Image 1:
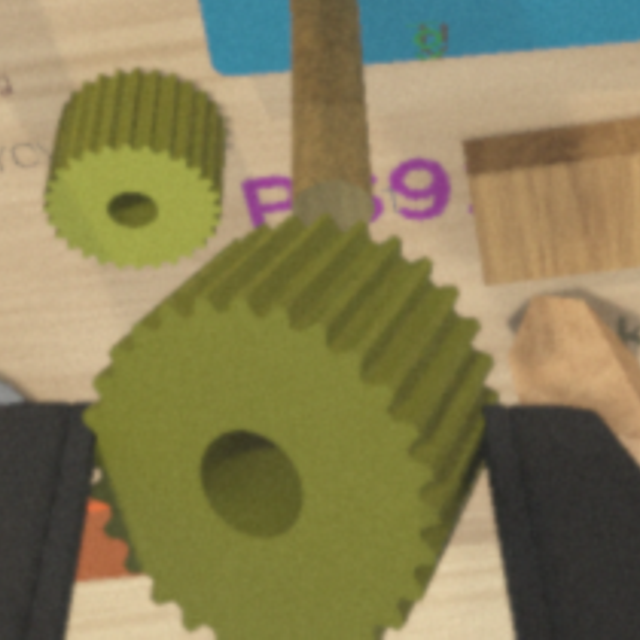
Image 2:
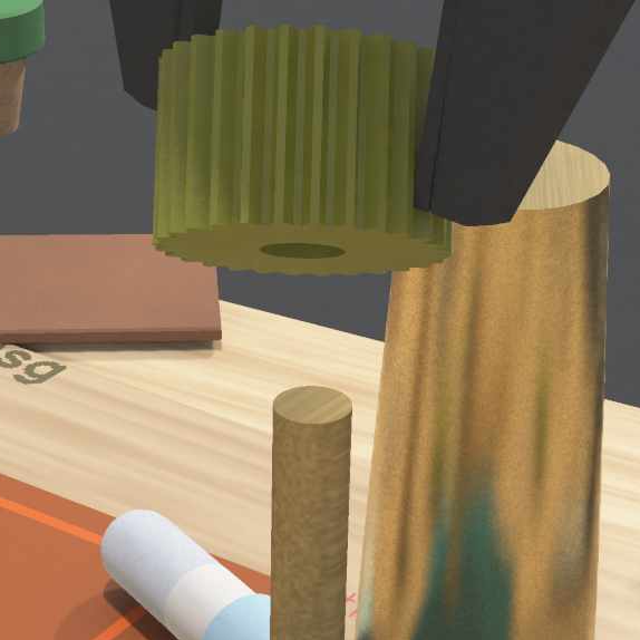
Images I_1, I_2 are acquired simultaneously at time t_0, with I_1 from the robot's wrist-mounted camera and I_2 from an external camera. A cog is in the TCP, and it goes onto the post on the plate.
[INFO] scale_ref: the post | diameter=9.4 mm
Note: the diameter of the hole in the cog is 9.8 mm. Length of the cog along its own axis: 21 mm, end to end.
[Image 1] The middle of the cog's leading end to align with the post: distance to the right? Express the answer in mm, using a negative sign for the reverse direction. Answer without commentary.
0
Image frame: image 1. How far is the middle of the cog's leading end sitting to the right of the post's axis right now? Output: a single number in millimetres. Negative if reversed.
0
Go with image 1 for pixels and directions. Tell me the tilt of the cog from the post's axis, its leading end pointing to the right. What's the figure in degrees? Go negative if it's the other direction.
+21.1
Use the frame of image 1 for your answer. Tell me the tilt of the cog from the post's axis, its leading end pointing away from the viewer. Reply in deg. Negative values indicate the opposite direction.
+27.7
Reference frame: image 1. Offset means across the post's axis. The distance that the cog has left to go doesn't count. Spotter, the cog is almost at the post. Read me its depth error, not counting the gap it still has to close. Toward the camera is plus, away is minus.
-2 mm
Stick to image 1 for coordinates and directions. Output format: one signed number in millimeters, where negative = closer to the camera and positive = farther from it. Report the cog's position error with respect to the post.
2
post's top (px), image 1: x=333, y=210
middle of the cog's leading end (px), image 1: x=335, y=374
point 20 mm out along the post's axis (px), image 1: x=339, y=359
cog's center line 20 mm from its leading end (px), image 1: x=256, y=476
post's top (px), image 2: x=312, y=404
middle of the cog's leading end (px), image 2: x=302, y=250
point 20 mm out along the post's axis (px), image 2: x=316, y=249
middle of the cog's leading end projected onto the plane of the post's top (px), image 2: x=299, y=408
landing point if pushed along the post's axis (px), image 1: x=329, y=222
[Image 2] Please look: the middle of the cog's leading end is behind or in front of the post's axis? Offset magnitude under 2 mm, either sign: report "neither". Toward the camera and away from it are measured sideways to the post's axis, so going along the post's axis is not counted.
neither
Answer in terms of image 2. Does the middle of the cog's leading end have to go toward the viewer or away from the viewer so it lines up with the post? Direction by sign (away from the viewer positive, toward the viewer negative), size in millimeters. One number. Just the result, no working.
+1
